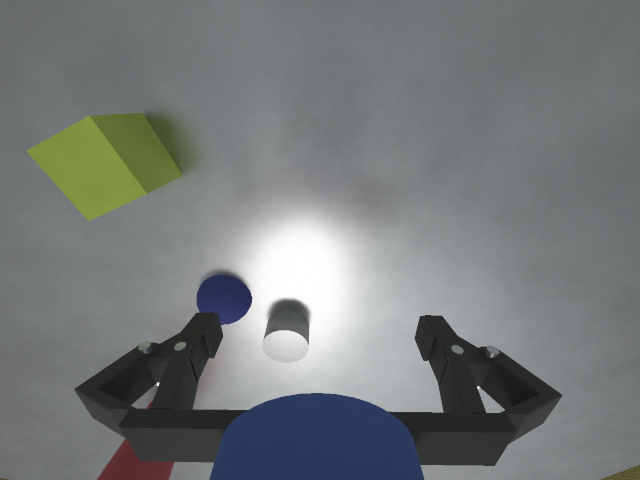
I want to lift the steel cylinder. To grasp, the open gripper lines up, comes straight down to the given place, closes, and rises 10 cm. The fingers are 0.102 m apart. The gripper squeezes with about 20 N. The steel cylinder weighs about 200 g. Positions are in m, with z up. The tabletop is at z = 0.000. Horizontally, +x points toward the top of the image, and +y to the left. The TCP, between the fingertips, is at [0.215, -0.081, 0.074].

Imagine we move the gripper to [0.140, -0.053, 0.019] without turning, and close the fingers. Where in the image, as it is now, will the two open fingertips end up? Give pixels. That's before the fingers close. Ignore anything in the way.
[224, 342] and [346, 343]

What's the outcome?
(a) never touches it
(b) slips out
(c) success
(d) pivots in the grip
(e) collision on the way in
c
